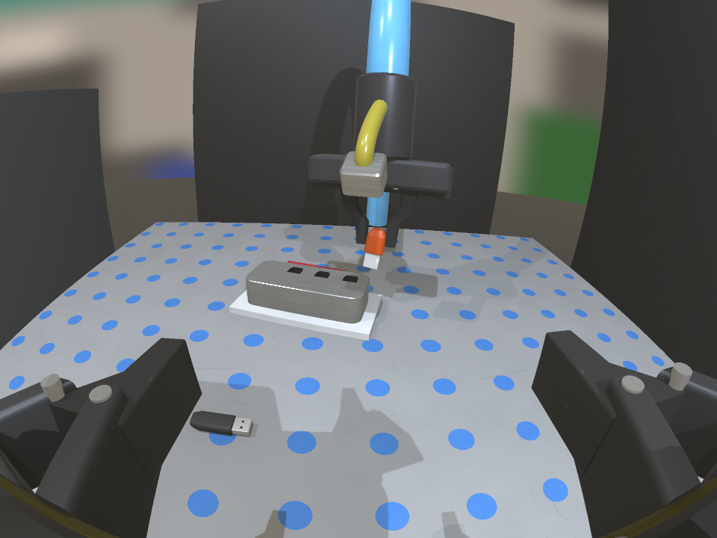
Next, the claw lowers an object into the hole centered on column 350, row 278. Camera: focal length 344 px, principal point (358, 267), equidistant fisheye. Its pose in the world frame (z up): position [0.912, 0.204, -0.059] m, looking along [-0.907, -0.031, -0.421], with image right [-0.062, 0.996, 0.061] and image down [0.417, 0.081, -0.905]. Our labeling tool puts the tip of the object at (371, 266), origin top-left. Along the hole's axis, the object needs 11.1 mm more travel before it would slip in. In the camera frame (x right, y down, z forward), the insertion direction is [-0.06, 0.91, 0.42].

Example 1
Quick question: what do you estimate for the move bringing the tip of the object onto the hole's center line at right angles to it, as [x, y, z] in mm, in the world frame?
[10.1, -19.4, 0.0]

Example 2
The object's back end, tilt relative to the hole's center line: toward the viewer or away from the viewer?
Away

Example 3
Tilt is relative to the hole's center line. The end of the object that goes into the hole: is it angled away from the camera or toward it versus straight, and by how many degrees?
Toward the camera, 7°

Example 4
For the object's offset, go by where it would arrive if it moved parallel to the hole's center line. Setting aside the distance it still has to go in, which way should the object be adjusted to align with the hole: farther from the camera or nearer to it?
Nearer

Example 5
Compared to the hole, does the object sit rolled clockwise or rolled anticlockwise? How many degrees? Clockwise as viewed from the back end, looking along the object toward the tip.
Can't tell exactly from this view: probably between 5° clockwise and 28° anticlockwise. I'd look again from closer, or from another side.

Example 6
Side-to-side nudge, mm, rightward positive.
-19.6 mm

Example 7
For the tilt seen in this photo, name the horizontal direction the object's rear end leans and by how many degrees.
Right, 7°

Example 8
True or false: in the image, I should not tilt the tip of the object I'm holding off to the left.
True

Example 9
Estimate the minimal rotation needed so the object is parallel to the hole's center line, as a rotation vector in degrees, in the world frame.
[7, 7, 0]

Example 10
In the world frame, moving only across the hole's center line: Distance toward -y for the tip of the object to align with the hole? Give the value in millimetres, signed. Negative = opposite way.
19.4

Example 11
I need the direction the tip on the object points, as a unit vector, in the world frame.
[0.13, -0.12, -0.98]
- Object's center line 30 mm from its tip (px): (376, 238)
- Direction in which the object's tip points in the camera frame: [-0.19, 0.93, 0.30]
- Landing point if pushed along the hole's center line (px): (370, 275)
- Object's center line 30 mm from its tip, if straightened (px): (373, 238)
